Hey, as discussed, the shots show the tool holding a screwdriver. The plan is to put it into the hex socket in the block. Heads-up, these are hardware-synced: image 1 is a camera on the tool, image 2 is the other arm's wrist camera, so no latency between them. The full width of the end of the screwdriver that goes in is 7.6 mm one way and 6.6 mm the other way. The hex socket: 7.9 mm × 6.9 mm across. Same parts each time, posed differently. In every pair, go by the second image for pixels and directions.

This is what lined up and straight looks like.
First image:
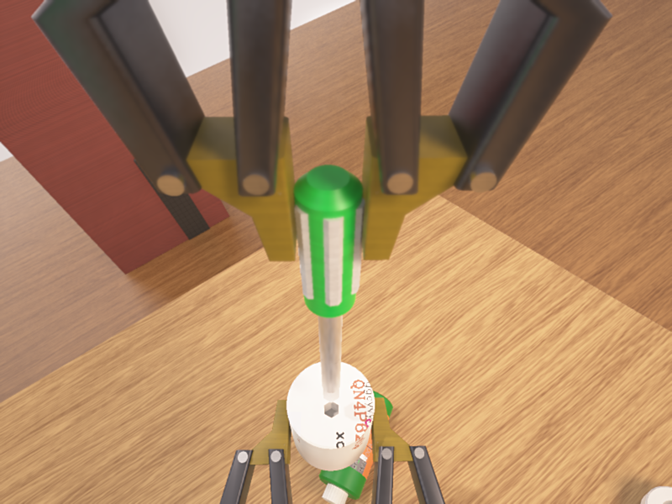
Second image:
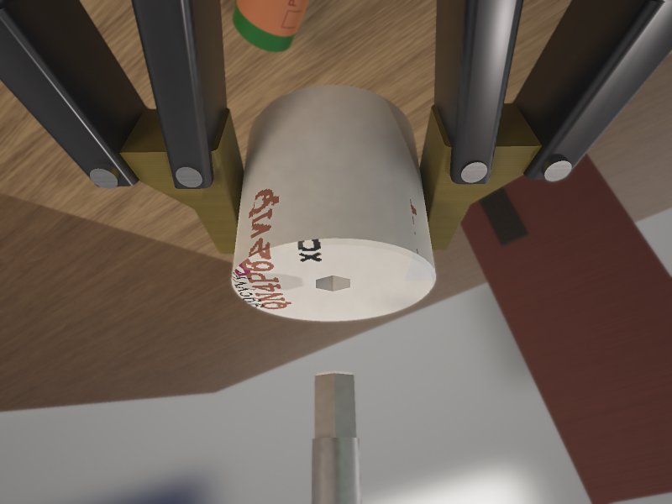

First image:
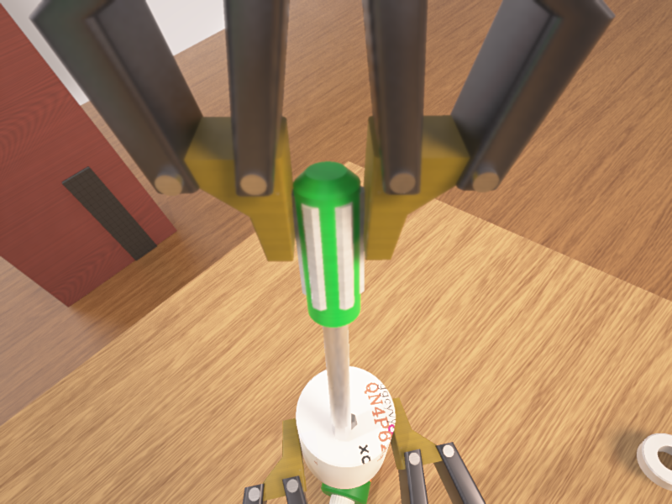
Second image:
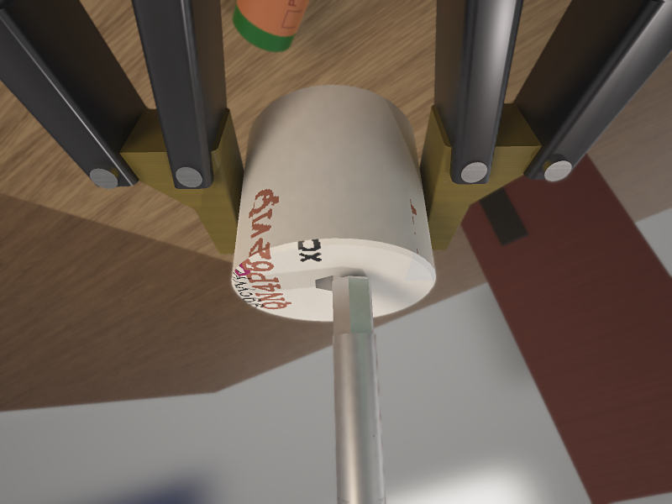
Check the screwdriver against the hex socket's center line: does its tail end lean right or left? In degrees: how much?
0°
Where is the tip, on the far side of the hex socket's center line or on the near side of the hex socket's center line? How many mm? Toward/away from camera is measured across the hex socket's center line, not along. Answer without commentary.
near side, 3.9 mm
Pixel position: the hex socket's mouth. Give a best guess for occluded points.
(332, 283)
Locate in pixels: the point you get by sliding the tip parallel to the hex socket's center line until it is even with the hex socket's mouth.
(351, 275)

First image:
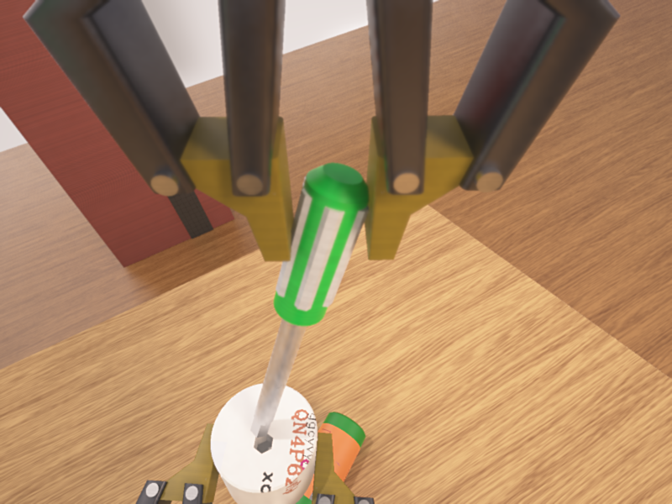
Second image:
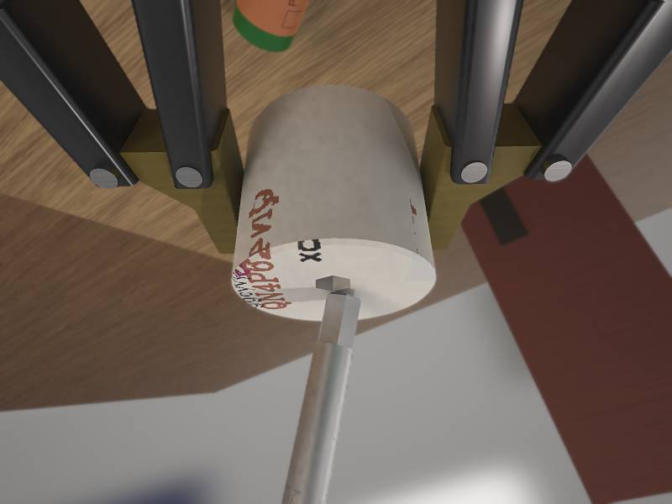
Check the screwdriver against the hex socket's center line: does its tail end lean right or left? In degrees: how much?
left, 12°
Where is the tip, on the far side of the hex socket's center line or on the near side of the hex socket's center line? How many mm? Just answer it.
far side, 4.6 mm
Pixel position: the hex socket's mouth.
(332, 283)
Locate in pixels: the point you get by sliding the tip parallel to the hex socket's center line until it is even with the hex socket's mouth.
(343, 292)

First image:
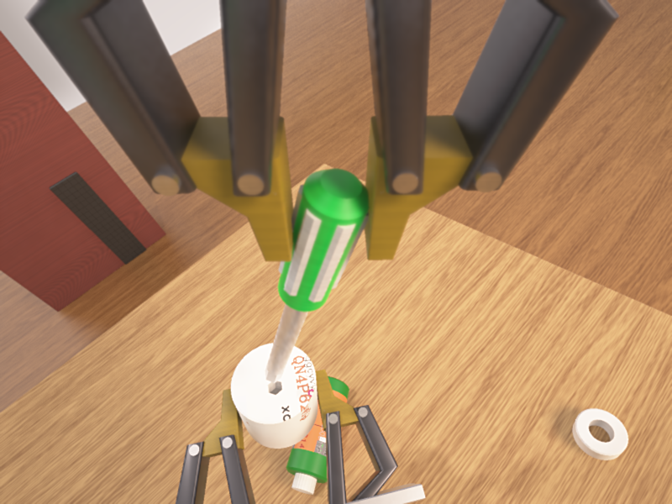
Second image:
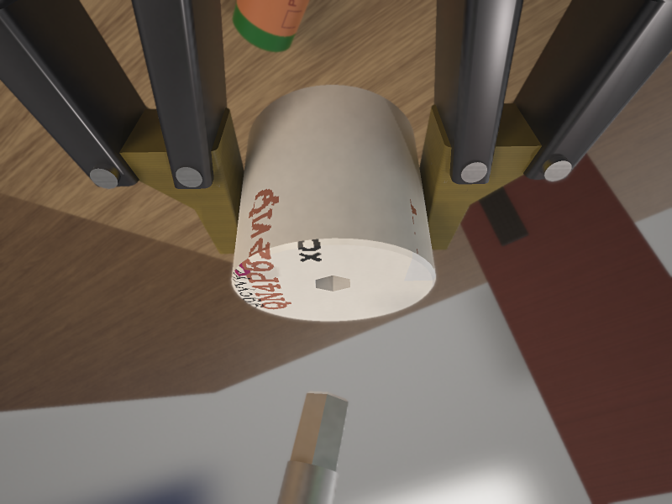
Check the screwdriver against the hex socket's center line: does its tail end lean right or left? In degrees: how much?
left, 13°
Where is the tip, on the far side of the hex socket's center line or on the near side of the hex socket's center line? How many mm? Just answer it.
near side, 4.1 mm
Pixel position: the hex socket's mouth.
(332, 283)
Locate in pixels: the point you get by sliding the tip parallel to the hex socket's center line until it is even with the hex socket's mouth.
(327, 275)
